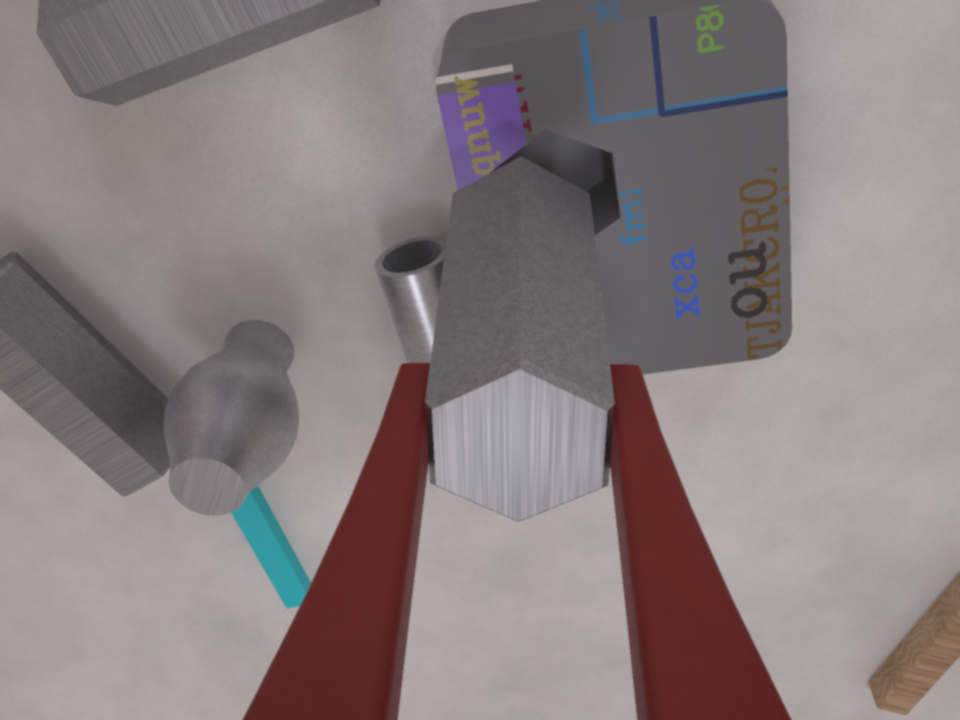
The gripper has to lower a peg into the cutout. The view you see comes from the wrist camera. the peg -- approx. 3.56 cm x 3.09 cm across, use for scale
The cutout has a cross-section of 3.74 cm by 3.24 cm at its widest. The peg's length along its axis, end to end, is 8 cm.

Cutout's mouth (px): x=555, y=195
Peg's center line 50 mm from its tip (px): x=519, y=347
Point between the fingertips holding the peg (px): x=519, y=384
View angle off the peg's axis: 27°
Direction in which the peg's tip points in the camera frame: [0.04, -0.57, 0.82]
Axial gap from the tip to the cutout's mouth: 35 mm
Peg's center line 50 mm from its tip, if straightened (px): x=519, y=347
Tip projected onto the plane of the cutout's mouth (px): x=521, y=163
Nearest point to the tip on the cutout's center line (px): x=559, y=261
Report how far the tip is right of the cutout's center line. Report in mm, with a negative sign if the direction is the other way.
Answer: -9
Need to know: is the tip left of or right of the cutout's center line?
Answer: Left
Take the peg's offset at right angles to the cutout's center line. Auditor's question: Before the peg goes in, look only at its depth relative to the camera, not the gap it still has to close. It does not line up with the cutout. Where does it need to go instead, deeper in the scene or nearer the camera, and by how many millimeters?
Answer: Deeper in the scene, 10 mm
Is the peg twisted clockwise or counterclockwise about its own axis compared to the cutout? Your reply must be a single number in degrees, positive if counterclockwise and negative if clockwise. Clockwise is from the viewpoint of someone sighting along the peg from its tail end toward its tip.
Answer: -10
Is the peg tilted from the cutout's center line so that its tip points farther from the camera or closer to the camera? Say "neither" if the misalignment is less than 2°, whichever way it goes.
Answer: neither
